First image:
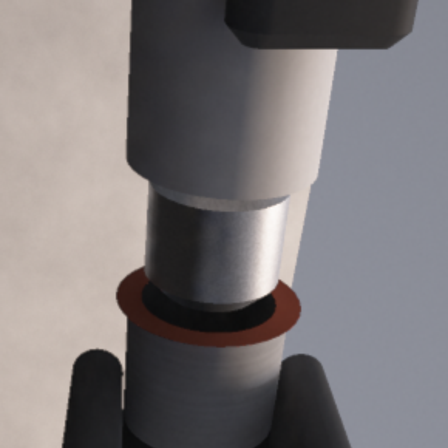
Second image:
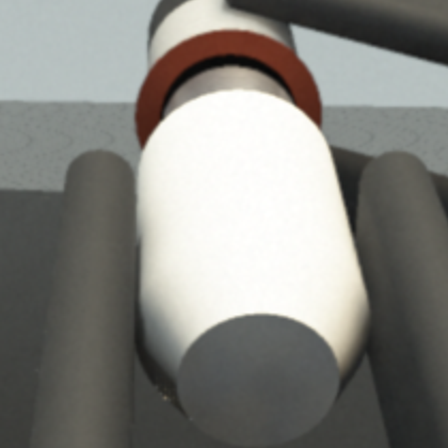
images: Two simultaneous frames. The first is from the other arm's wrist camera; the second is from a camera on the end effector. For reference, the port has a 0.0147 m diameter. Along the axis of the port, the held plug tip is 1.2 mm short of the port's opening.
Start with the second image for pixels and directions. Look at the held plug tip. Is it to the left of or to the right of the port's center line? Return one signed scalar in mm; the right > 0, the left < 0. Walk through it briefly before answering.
Tip at (229, 123), port at (228, 118)
Gap along the axis ≈ 1.2 mm
Pushed straight in, it lands at (228, 118)
Its miss has a component of 0.0 px to the left
Scale that way ≈ 9.38 px/mm
Offset = 0.0 / 9.38 = 0.0 mm
Answer: 0.0
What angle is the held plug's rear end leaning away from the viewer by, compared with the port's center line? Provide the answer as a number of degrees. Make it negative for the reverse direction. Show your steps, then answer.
If it were straight, the held plug would be seen about 24° from end-on
It's seen about 24° from end-on
Its rear end leans 24 - 24 = 0°
Answer: 0
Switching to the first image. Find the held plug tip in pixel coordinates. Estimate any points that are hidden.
(209, 289)
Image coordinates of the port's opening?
(208, 299)
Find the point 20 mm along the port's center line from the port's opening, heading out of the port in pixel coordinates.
(226, 112)
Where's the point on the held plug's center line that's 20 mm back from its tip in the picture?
(228, 99)
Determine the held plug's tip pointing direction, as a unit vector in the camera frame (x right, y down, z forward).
[-0.07, 0.79, 0.61]
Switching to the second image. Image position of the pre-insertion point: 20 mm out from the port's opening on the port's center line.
(238, 204)
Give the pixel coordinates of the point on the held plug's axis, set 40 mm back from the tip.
(252, 326)
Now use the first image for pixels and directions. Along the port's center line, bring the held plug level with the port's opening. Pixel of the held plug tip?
(208, 299)
